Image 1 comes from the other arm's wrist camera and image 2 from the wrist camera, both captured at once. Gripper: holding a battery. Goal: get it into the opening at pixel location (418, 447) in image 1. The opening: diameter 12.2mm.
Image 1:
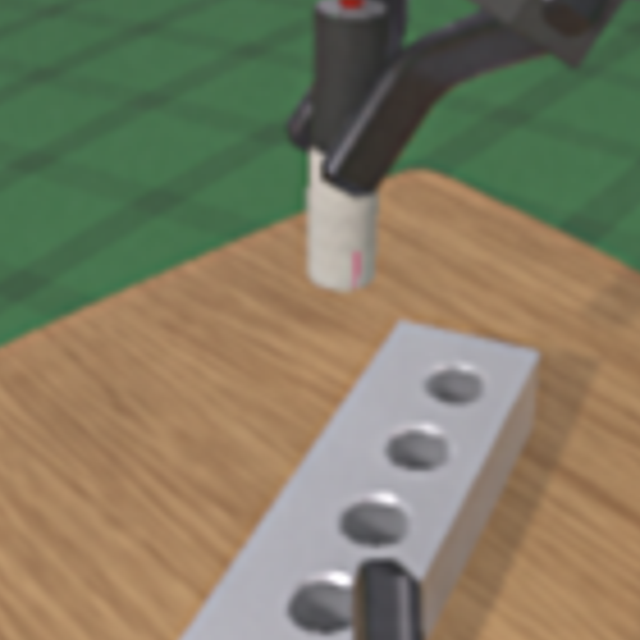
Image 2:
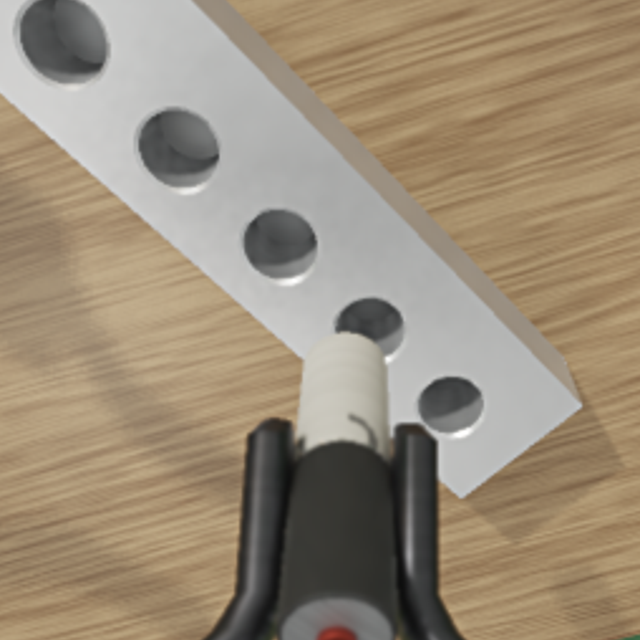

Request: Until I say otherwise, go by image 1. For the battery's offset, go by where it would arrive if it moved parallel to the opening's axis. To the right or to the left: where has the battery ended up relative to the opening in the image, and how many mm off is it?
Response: To the left, 13.0 mm

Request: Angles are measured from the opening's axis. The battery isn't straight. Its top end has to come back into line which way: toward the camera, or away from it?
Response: toward

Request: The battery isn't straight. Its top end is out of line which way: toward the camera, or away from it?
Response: away

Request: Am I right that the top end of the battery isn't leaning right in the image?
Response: No

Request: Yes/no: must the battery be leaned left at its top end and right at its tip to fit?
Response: yes

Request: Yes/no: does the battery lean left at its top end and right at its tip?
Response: no

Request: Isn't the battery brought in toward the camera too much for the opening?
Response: Yes

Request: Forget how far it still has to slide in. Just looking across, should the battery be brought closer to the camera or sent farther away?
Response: farther away
